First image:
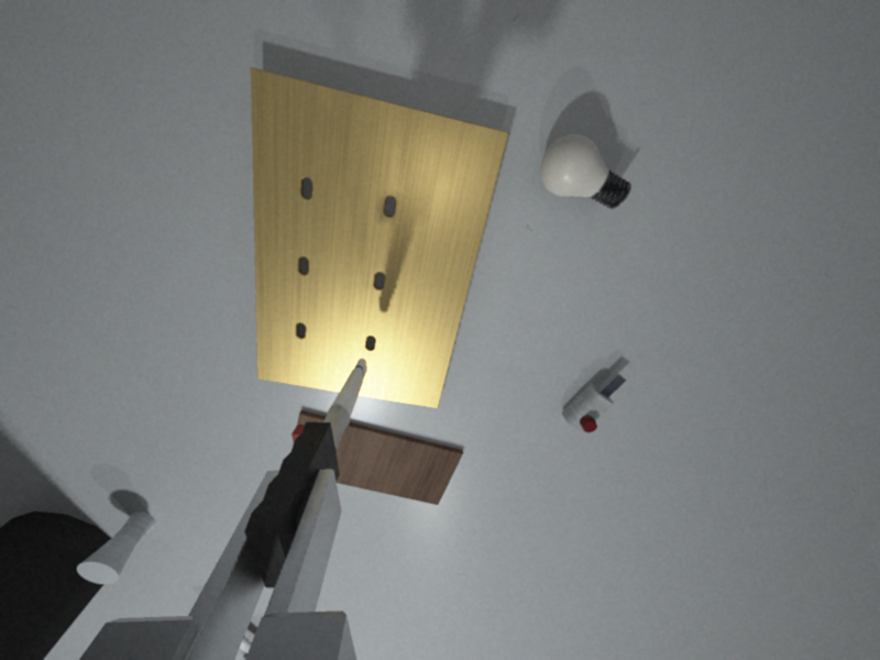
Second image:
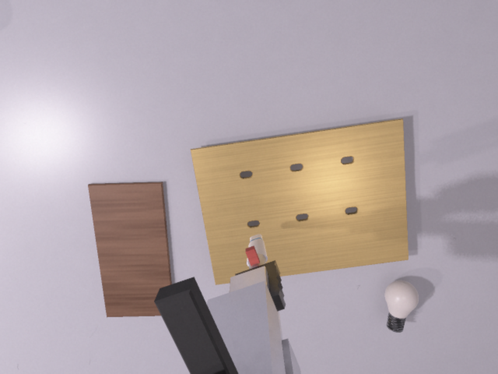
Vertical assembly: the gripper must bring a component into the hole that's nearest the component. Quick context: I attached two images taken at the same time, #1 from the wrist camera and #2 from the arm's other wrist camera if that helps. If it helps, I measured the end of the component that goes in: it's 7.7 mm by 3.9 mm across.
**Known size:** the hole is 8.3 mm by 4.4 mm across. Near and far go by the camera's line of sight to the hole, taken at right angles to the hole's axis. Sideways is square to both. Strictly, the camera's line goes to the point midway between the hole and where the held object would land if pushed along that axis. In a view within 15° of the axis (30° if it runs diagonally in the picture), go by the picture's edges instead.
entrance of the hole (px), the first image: [370, 343]
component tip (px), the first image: [362, 365]
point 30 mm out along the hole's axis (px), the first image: [357, 376]
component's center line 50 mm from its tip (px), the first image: [323, 449]
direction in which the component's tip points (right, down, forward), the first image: [0.03, -0.41, 0.91]
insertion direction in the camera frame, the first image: [-0.01, -0.42, 0.91]
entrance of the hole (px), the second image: [253, 224]
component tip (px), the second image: [256, 237]
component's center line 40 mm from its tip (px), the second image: [257, 265]
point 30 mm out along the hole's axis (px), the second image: [254, 241]
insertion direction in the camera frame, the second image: [0.00, -0.25, 0.97]
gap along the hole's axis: 22.9 mm
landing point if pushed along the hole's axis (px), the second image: [255, 224]
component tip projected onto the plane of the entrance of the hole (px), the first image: [372, 341]

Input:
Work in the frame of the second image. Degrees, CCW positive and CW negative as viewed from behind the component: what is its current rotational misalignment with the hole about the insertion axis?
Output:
12°

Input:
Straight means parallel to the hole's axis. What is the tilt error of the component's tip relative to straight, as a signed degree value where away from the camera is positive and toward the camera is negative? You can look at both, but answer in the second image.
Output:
+2°

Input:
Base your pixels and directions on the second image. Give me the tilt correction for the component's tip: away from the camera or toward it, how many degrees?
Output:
Toward the camera, 2°

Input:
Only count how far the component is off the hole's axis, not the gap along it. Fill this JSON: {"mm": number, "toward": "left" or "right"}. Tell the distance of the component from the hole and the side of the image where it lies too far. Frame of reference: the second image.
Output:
{"mm": 1.2, "toward": "right"}

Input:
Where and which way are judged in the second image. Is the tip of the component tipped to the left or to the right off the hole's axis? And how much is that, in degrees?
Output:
0°

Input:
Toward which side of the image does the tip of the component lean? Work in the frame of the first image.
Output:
Right

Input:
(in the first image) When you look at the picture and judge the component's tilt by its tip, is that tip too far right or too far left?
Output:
The tip is too far right.
